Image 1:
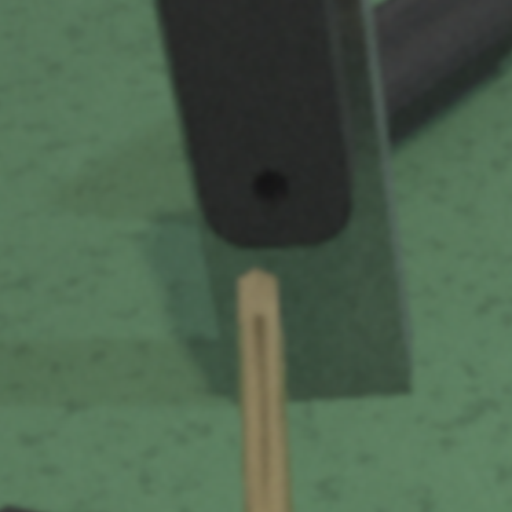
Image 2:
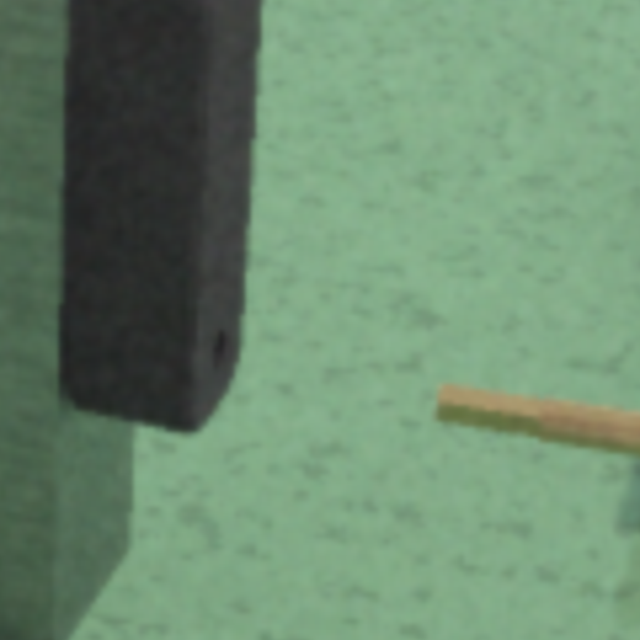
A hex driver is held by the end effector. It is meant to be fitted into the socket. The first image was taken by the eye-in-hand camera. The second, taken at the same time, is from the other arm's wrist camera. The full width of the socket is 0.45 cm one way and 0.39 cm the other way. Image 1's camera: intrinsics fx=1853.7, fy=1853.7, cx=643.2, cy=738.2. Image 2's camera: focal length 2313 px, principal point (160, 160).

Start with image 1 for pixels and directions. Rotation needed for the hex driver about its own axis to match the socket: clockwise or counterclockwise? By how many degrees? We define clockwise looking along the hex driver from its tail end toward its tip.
Counterclockwise, 3°

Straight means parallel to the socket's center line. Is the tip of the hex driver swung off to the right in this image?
No.

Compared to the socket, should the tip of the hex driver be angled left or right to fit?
Right.

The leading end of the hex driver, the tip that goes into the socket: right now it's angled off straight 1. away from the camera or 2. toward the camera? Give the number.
1

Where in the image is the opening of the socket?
(271, 188)

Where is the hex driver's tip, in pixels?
(258, 287)

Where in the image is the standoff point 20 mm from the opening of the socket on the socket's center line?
(257, 272)

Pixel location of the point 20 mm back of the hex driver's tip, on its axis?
(262, 385)

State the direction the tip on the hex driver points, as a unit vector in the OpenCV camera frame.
[-0.18, -0.64, 0.75]

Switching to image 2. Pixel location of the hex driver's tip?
(438, 402)

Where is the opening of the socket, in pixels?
(219, 351)

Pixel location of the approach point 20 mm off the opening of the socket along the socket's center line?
(415, 393)

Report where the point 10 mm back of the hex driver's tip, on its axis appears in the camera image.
(542, 419)

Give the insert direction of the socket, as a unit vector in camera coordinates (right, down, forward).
[-0.94, -0.18, 0.30]

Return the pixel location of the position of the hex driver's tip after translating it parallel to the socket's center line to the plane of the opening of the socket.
(219, 355)

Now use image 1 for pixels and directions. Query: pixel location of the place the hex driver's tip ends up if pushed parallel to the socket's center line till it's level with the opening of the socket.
(273, 192)

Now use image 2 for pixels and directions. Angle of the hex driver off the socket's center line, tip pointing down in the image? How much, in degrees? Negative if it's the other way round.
3
